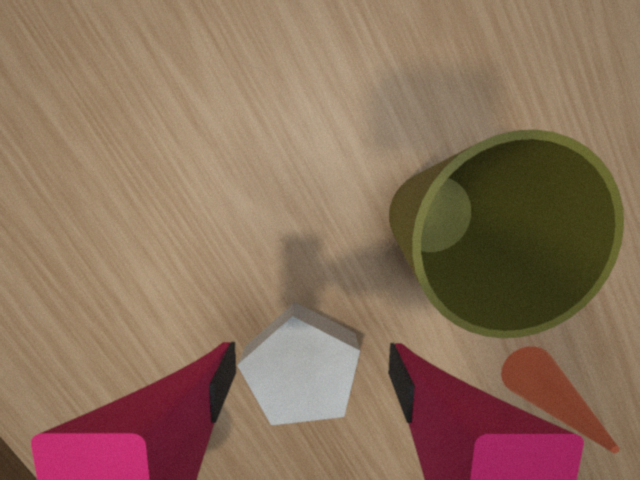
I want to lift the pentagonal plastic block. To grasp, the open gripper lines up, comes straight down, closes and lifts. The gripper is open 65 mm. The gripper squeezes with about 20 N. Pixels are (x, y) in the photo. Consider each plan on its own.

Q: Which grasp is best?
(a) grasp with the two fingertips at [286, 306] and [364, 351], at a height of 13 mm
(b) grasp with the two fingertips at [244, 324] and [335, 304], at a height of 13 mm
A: (a)
